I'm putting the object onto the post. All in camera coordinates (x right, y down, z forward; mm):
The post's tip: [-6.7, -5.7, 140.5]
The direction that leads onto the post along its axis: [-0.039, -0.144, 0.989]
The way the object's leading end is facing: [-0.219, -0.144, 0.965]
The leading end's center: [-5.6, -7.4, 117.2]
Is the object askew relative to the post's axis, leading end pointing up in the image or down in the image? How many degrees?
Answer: 0°

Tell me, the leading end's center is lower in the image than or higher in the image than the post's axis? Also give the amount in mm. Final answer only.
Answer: 5 mm higher

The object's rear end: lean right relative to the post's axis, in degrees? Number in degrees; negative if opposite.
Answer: 10

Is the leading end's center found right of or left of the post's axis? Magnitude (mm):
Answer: 0 mm
